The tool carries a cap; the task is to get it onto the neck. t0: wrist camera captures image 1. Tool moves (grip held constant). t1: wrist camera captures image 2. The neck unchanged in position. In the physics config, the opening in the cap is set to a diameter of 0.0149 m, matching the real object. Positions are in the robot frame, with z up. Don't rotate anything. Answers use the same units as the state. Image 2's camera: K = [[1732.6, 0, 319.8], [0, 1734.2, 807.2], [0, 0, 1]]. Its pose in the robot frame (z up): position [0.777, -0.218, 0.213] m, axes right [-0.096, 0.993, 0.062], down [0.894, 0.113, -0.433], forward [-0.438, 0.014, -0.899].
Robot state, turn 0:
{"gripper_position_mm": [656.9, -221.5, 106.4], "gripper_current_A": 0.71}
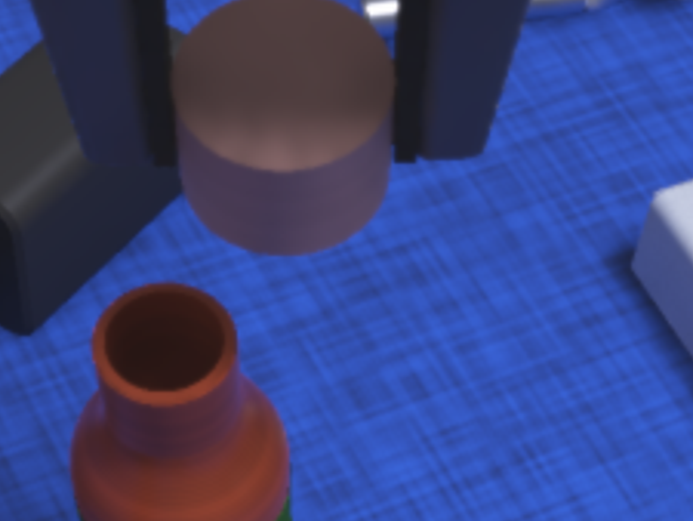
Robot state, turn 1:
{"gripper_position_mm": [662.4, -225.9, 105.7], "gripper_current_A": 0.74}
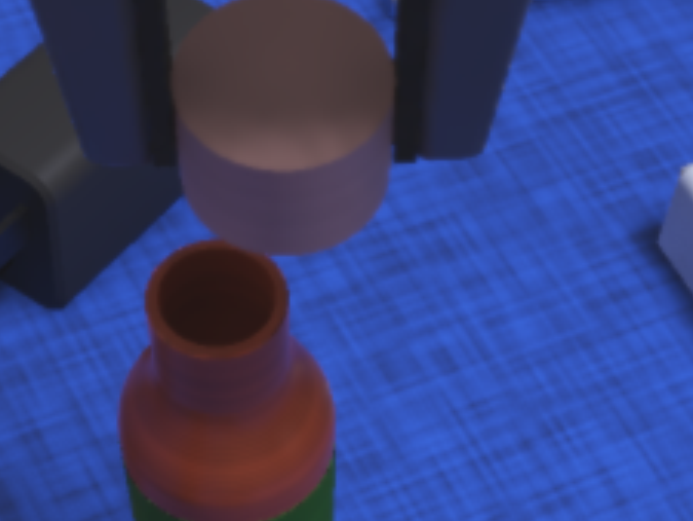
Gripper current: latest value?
0.74 A
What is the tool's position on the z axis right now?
105.7
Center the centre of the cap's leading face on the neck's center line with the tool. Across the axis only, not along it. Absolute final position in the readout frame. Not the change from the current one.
[662.4, -232.8, 105.4]
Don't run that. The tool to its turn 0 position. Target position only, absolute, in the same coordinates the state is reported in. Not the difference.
[656.9, -221.5, 106.4]
